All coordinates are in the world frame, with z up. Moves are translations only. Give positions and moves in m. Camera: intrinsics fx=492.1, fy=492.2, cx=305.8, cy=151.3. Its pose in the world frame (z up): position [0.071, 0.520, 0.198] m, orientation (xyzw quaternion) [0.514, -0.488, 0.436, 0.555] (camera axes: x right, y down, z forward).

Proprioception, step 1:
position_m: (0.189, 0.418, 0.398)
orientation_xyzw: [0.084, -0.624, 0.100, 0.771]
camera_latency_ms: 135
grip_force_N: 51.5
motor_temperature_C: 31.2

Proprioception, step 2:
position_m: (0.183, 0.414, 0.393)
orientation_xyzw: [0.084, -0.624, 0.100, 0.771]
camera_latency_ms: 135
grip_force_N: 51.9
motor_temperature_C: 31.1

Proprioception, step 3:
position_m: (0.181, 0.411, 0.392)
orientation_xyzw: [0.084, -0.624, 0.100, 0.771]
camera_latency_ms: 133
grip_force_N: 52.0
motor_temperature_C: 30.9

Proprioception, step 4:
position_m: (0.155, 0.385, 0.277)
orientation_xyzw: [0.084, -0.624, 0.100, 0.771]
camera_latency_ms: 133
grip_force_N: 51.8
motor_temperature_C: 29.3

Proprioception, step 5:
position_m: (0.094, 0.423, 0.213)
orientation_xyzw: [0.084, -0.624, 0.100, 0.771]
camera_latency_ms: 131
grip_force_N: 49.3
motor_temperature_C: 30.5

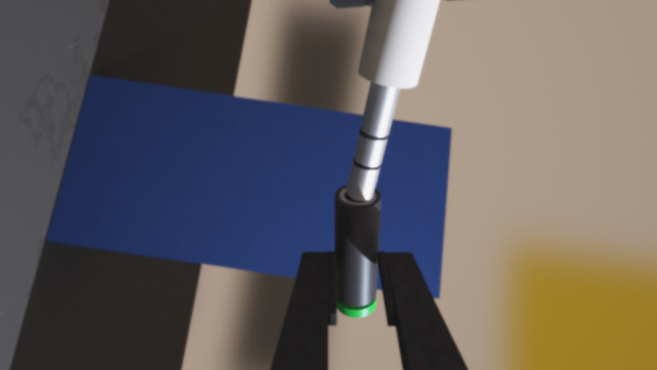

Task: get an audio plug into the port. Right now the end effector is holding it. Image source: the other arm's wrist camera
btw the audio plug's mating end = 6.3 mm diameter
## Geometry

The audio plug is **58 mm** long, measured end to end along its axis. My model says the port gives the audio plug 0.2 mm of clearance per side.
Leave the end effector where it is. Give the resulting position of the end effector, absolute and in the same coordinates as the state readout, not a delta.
(0.094, 0.423, 0.213)
